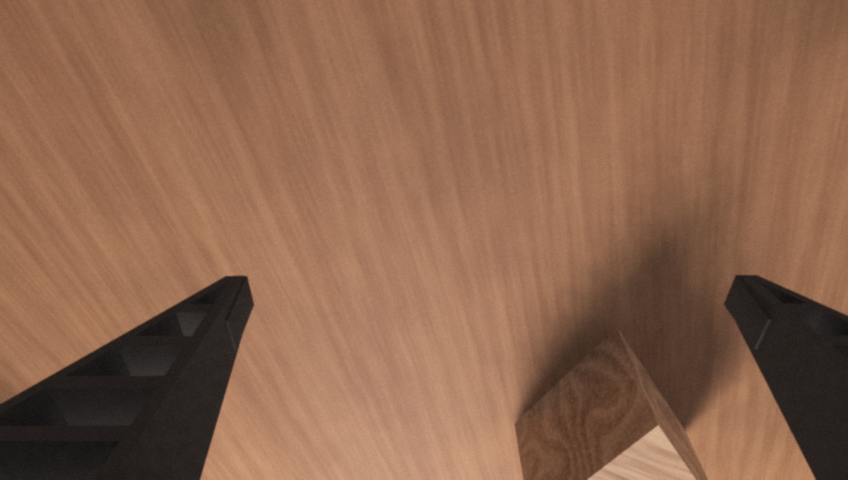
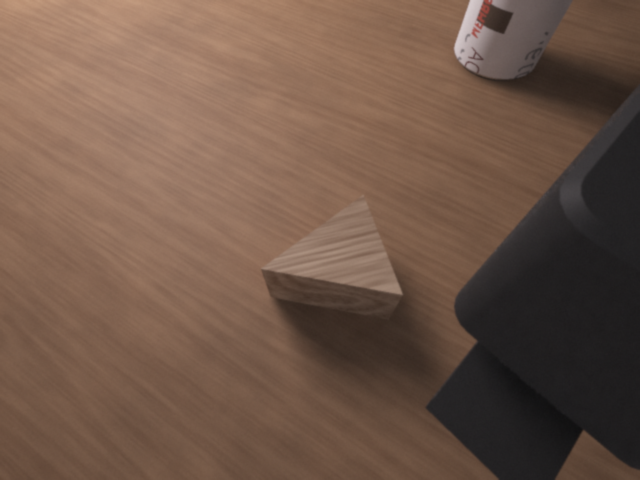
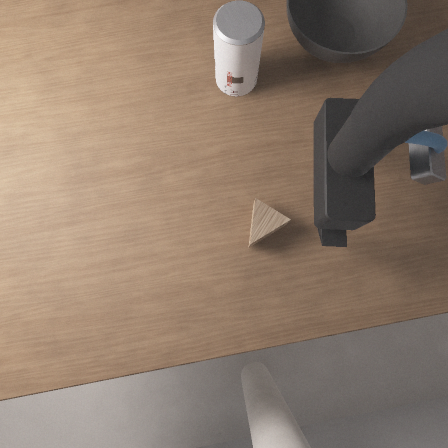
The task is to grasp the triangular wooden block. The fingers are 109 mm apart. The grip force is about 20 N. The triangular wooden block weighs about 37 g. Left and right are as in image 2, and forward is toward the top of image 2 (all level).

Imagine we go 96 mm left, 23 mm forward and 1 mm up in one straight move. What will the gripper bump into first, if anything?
Nothing
